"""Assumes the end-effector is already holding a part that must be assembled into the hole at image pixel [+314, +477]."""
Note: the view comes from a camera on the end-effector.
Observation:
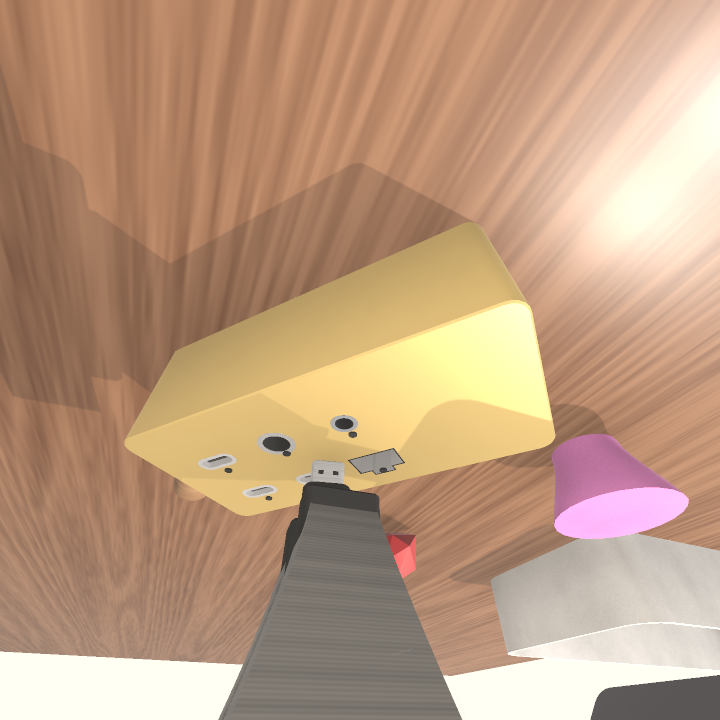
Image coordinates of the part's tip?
(328,463)
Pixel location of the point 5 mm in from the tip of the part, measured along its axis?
(327,481)
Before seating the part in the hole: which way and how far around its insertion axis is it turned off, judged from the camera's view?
clockwise 36°
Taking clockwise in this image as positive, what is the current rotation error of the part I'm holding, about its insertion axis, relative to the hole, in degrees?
+36°
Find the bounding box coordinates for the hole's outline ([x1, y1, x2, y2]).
[300, 472, 329, 482]
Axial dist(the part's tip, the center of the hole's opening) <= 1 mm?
Yes
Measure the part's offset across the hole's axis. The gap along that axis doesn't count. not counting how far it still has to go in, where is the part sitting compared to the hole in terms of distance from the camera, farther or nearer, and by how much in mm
nearer, 8.0 mm
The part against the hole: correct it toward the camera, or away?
away
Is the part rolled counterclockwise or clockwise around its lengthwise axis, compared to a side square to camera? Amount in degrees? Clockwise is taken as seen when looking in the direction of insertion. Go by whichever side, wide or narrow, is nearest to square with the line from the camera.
4 degrees clockwise
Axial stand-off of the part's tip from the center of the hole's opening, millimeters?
0.1 mm
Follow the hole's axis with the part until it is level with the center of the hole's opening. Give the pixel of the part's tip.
(328,462)
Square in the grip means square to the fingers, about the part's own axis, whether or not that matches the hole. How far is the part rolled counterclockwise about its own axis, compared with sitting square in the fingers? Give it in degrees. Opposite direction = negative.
8
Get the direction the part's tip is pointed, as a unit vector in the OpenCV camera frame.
[0.00, -0.69, 0.73]
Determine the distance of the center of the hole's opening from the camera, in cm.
10.2 cm
